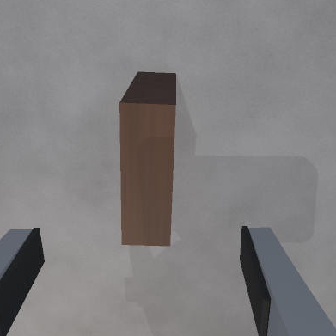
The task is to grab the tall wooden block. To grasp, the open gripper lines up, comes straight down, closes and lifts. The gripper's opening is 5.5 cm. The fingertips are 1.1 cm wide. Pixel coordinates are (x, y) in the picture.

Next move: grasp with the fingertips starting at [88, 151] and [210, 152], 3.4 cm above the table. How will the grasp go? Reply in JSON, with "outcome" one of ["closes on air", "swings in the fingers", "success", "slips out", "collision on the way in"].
{"outcome": "success"}
